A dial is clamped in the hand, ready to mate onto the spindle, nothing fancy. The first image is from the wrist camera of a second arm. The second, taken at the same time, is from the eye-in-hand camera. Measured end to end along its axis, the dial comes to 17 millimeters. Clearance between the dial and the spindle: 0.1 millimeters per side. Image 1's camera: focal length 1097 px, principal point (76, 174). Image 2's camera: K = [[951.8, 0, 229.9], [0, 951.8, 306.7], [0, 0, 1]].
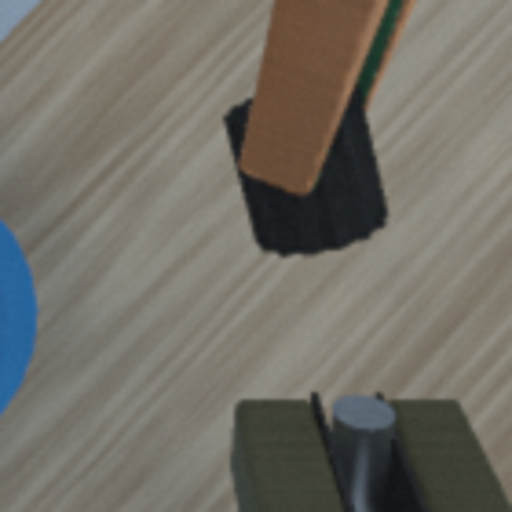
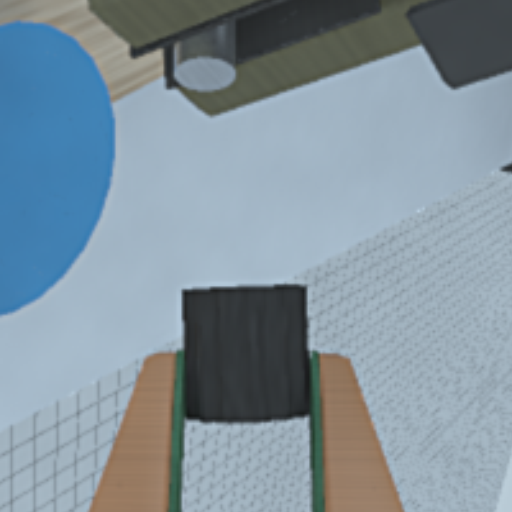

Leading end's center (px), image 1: (321, 229)
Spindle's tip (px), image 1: (363, 411)
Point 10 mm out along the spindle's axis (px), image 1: (371, 347)
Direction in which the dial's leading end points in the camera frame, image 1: [0.28, 0.93, 0.25]
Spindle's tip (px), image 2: (205, 74)
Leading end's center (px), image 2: (243, 287)
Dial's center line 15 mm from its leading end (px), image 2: (247, 402)
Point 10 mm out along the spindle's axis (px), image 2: (205, 142)
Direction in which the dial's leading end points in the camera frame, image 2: [-0.04, -1.00, 0.01]
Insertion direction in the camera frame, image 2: [-0.01, -0.95, 0.31]
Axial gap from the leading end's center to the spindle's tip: 27.6 mm
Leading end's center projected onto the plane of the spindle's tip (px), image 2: (241, 101)
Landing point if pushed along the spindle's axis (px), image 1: (303, 416)
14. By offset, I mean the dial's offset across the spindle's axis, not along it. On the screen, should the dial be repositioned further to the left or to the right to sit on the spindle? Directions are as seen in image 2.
It should be repositioned further to the left.
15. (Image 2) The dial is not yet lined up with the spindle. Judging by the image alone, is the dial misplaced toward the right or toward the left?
Toward the right
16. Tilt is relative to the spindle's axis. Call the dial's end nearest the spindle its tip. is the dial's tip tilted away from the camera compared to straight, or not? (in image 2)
no
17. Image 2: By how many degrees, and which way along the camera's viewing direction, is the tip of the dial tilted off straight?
18° toward the camera
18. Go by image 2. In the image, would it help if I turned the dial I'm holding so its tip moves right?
Yes
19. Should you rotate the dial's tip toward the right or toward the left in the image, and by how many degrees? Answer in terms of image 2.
Toward the right, 2°
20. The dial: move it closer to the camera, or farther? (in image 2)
Closer
